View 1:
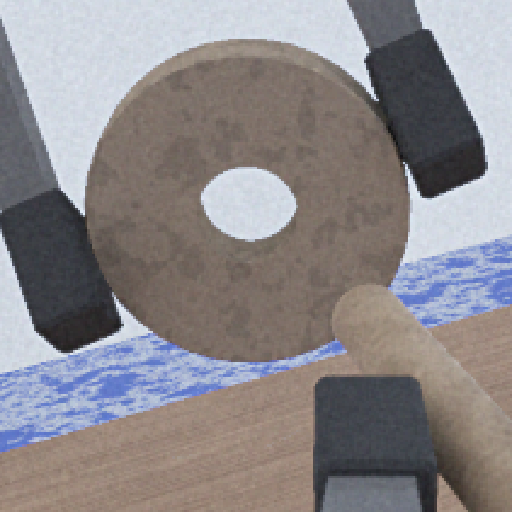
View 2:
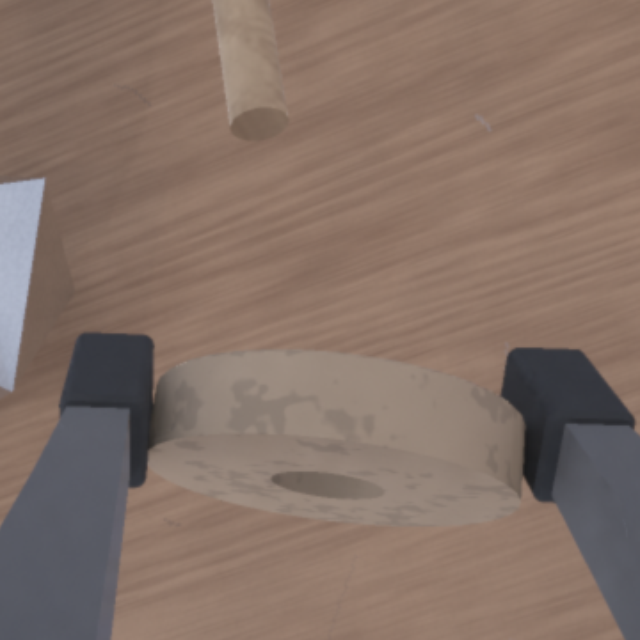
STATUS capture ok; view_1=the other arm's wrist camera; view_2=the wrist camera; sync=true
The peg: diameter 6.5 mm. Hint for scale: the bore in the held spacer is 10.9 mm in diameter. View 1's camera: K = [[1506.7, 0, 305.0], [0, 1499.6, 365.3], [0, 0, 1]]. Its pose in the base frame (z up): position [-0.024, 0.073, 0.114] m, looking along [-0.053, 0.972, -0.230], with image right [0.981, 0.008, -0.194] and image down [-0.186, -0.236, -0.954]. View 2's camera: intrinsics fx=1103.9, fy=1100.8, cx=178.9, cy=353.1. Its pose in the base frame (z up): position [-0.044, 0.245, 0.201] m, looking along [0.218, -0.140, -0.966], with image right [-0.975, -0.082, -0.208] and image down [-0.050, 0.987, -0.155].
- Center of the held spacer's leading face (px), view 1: (247, 215)
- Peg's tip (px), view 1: (366, 318)
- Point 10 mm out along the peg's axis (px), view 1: (336, 281)
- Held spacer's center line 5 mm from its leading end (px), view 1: (249, 201)
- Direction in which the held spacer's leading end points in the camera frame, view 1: [0.00, 0.41, -0.91]
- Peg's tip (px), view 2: (259, 124)
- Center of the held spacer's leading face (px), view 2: (335, 411)
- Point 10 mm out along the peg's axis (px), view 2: (271, 203)
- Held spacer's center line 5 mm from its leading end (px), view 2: (330, 460)
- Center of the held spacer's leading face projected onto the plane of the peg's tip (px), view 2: (287, 117)
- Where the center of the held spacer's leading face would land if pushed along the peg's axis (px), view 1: (332, 325)

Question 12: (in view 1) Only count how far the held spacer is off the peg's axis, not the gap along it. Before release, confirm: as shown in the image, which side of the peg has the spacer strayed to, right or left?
Left

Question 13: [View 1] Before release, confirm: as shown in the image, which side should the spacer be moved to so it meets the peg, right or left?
Right

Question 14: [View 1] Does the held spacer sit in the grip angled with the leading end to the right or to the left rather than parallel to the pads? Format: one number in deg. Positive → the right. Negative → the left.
-7

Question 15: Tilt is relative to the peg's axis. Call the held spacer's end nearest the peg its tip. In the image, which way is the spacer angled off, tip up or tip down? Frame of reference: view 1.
Tip down

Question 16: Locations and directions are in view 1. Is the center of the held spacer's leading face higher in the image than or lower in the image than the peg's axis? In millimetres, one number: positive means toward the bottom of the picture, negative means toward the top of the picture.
0.4

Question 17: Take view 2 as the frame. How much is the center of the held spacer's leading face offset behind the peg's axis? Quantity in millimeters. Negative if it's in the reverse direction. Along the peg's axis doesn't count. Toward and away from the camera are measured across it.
-0.3
